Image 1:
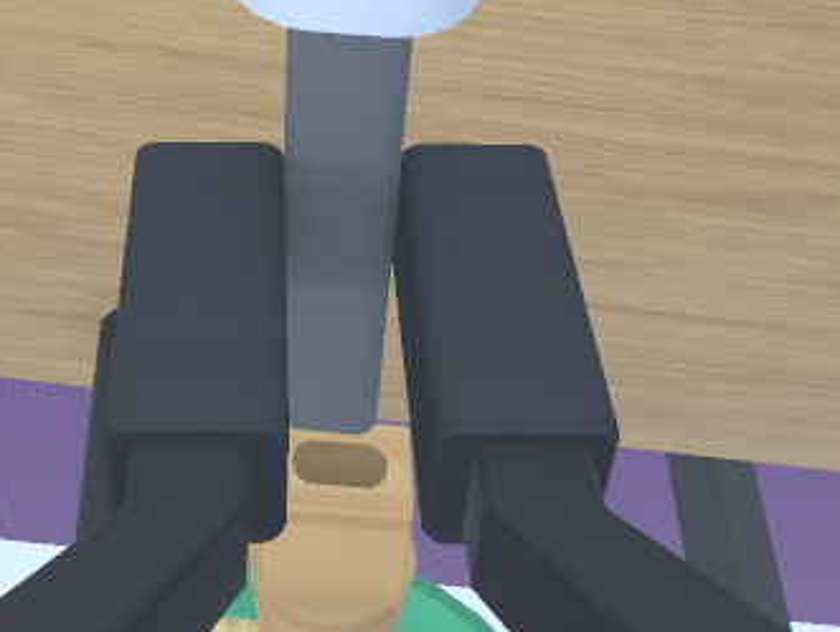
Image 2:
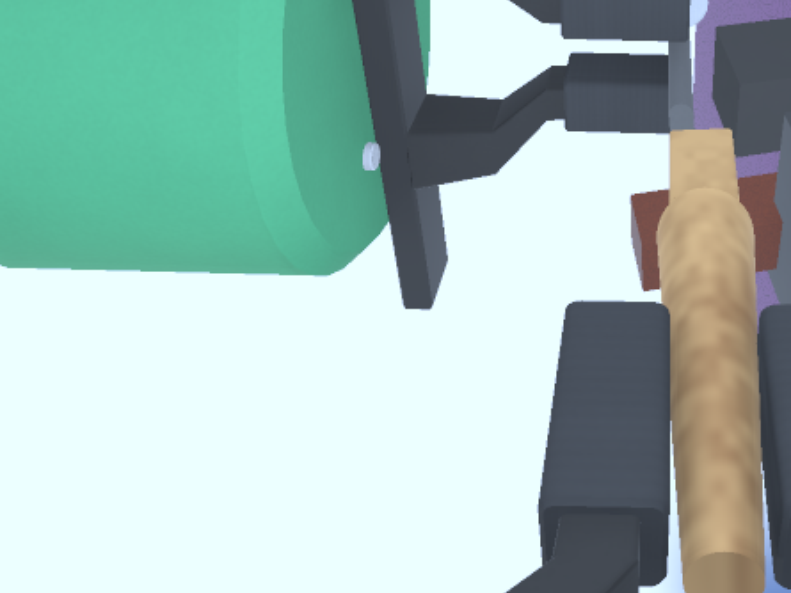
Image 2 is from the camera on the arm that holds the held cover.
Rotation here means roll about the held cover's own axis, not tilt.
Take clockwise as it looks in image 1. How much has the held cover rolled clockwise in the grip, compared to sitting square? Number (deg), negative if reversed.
3.9

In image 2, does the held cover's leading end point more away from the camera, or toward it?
away
